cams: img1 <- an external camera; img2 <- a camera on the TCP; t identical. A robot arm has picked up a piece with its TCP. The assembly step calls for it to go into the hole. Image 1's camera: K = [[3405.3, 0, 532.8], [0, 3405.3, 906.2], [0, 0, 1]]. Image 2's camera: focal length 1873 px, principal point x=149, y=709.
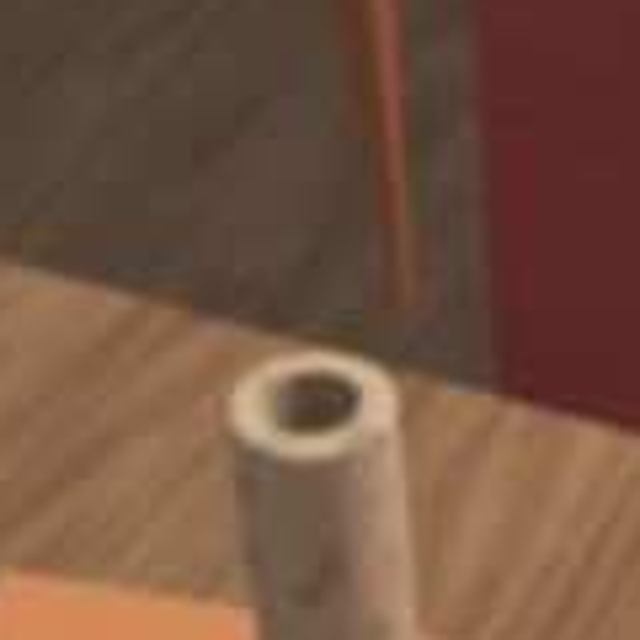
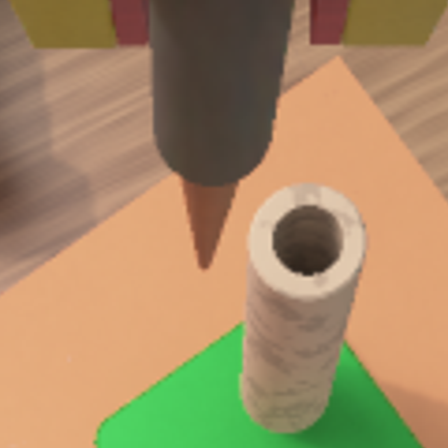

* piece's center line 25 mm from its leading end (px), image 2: x=208, y=206
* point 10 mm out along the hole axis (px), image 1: x=300, y=302
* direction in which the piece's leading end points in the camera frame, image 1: [0.09, 0.71, 0.70]
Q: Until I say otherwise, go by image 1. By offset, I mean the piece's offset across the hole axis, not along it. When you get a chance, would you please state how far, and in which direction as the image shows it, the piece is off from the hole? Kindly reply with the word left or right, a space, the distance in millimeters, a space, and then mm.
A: right 8.3 mm
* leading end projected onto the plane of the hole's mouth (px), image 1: x=404, y=323
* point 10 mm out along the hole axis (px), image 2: x=312, y=212
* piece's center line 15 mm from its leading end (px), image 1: x=379, y=142
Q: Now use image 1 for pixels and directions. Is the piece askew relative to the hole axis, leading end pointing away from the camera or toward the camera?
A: toward
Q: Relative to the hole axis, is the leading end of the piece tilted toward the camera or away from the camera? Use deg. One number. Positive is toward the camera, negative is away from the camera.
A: +2
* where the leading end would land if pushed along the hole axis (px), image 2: x=204, y=270
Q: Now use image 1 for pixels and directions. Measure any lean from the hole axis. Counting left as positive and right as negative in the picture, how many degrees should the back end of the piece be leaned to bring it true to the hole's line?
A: -3°
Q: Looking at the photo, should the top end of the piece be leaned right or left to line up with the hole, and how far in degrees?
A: Right, 3°
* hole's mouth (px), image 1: x=310, y=402
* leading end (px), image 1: x=402, y=297
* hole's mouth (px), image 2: x=308, y=240
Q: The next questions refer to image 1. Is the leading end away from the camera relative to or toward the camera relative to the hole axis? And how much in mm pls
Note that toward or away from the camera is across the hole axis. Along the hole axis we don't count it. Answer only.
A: 9.5 mm away
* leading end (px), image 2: x=204, y=263
